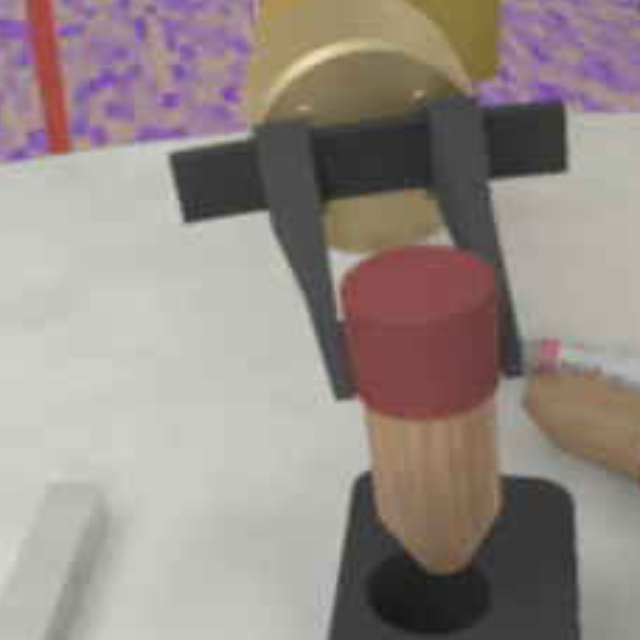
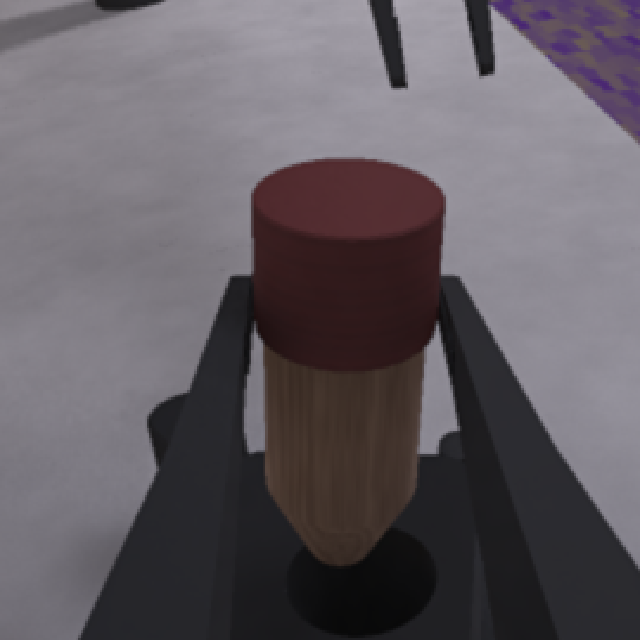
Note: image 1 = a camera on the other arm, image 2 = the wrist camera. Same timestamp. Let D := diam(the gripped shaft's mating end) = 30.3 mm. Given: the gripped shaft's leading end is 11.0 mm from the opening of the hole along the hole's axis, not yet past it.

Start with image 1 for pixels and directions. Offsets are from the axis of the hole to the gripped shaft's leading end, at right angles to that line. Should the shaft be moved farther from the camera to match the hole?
No
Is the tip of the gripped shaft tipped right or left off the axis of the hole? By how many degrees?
6° right
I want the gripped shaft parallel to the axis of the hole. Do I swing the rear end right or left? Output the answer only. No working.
right
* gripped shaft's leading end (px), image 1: [443, 556]
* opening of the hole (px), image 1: [428, 590]
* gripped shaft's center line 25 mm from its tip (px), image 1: [437, 479]
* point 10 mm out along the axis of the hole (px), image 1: [430, 562]
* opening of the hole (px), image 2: [360, 576]
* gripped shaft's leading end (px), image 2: [339, 543]
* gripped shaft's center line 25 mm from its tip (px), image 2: [341, 449]
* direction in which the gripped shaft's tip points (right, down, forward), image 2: [0.00, 0.87, 0.50]
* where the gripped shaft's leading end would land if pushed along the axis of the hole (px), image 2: [344, 580]
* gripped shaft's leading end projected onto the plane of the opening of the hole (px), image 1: [441, 588]
